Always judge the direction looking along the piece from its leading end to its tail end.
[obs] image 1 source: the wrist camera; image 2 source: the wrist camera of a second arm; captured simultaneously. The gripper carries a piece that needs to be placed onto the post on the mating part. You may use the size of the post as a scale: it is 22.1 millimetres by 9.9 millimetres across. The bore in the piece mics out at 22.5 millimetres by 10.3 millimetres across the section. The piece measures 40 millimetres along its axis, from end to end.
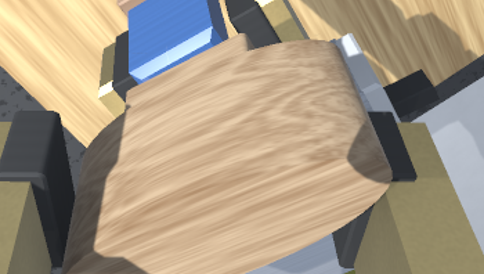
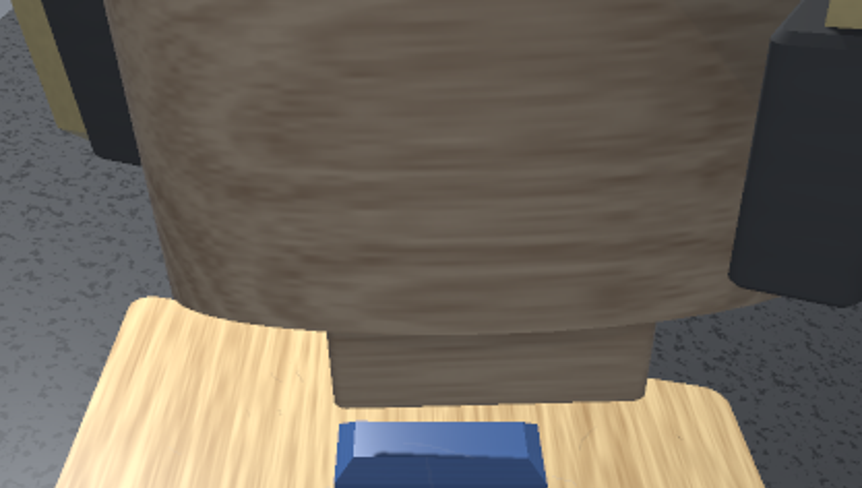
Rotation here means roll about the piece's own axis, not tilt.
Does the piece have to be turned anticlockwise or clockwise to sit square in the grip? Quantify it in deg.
anticlockwise, 31°
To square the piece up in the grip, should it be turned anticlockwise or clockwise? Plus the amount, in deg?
anticlockwise, 31°
